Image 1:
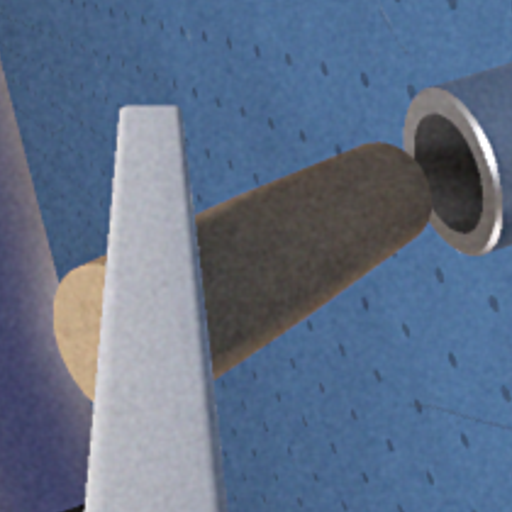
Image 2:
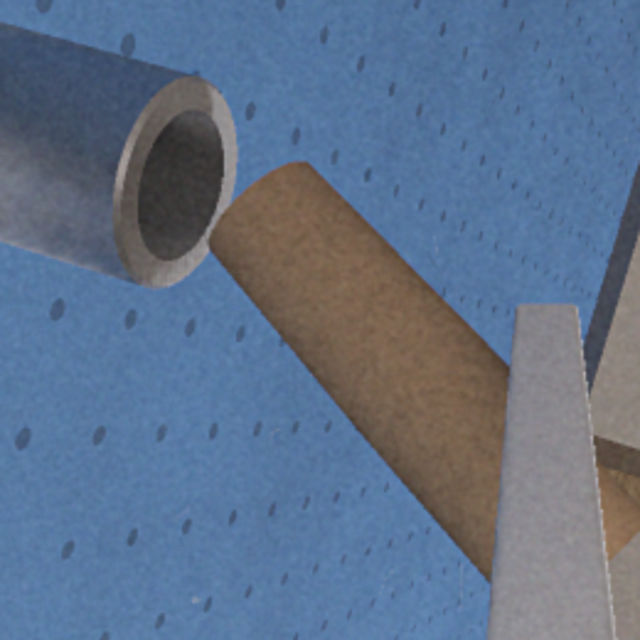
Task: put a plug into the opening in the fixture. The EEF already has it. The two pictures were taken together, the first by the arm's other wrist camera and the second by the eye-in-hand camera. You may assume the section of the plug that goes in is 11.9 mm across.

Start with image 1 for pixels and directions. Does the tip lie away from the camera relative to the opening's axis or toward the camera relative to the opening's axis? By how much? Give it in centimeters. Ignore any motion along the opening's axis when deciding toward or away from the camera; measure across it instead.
Away, 0.01 cm
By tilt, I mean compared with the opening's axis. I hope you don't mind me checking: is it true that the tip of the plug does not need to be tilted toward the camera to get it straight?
No
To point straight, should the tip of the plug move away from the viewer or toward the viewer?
toward
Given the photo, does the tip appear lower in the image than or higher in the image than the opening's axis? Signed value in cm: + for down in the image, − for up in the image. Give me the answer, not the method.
0.00
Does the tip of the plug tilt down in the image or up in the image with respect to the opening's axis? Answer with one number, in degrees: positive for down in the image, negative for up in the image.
-7
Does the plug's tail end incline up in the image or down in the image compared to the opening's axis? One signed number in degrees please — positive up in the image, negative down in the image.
-7
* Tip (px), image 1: (383, 194)
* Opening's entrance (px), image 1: (447, 173)
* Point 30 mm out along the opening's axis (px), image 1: (158, 267)
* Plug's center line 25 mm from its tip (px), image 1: (221, 284)
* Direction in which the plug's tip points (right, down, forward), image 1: [0.66, -0.31, 0.68]
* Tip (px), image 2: (261, 208)
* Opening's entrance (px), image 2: (183, 186)
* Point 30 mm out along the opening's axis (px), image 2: (539, 291)
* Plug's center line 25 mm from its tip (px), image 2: (476, 446)
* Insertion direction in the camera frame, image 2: [-0.93, -0.30, 0.19]
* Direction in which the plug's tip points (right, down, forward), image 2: [-0.67, -0.74, 0.06]
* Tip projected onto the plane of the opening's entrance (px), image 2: (183, 185)
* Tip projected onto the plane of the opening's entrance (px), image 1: (446, 173)
